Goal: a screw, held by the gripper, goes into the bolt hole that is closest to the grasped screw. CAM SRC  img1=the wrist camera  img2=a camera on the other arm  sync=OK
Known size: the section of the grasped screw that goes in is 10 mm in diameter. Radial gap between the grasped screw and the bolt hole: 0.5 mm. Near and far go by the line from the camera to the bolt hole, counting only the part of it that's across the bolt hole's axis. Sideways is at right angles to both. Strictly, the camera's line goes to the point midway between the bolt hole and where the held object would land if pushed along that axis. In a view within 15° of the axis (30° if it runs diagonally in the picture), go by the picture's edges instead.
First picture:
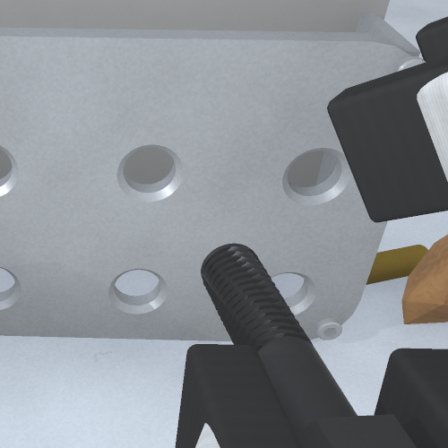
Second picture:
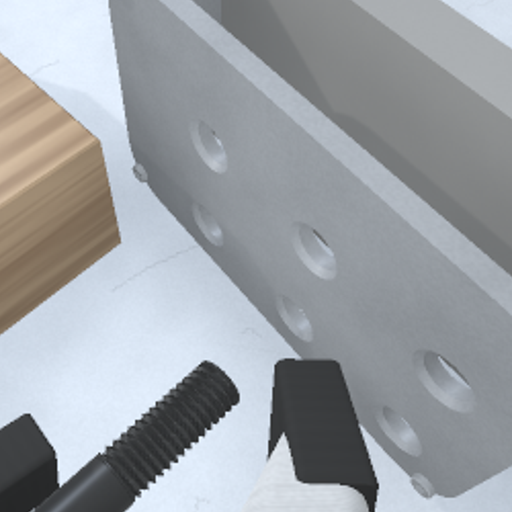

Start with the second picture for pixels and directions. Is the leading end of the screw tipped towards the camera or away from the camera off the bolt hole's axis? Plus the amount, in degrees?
6 degrees away

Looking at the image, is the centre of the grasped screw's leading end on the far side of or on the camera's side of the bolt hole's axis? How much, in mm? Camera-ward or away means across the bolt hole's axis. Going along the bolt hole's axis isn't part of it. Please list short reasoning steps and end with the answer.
The second picture: leading end at [221, 381], bolt hole at [312, 250]
The first picture: leading end at [228, 266], bolt hole at [150, 174]
Let g be the gap along the axis, d the offset away from the second picture's camera, and s the offset downward in the second picture
s ≈ 9.6 mm
In the second picture it looks 26.5 mm out along the axis: 0.9 g + 0.44 d - 0.02 s = 26.5
In the first picture it looks 10.1 mm across the axis (right is positive): -0.51 d + 0.86 s = 10.1
Solving: g = 31.4 mm, d = -3.6 mm
Answer: 3.6 mm to the camera's side

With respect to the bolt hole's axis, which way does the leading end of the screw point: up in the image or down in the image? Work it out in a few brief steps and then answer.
Leading end at [221, 381]
30 mm back along its center line: [87, 504]
If it were straight, that would be at [76, 489]
The difference has a component of 16.8 px down in the image
At about 6.37 px/mm, that's 16.8 / 6.37 = 2.6 mm
Its rear end leans asin(2.6 / 30) = 5° that way, so its leading end points up in the image
Answer: Up
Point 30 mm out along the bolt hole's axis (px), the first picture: [166, 262]
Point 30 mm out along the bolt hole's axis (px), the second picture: [193, 335]
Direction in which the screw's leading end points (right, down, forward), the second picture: [0.71, -0.56, 0.42]
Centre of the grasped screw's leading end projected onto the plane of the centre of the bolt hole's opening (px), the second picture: [349, 285]
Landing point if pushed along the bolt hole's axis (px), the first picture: [200, 172]

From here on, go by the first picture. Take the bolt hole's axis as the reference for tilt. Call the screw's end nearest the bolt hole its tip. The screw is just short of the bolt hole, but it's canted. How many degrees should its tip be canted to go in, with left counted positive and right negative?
-7°

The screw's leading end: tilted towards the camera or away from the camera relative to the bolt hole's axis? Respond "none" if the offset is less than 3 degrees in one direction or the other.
none

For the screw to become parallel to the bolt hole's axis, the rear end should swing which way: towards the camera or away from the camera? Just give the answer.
Away
